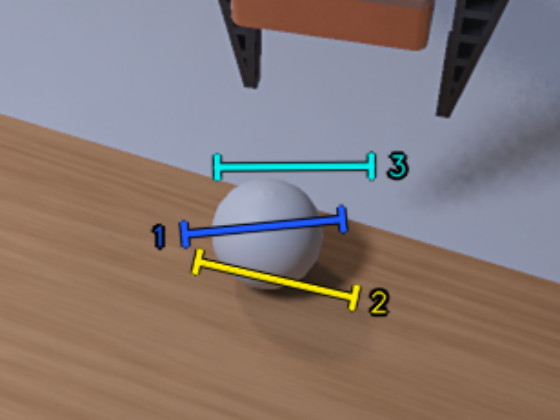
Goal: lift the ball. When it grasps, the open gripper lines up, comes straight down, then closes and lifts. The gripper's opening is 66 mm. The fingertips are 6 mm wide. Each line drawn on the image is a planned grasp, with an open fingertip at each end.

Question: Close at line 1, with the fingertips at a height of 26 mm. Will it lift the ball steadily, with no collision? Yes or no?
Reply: Yes
